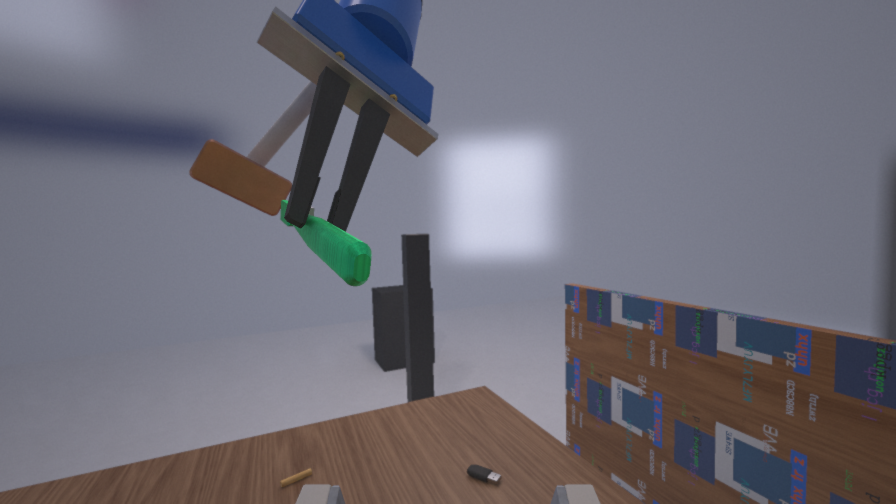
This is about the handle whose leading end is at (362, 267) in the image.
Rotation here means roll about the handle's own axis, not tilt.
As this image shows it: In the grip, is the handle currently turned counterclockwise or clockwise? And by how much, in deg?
24 deg counterclockwise
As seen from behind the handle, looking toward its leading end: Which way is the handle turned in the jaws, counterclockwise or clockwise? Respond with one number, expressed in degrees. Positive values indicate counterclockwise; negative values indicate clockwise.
-24
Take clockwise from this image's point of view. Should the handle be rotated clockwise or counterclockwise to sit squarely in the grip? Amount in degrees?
24 deg clockwise
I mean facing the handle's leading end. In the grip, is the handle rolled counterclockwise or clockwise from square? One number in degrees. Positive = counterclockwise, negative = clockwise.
24
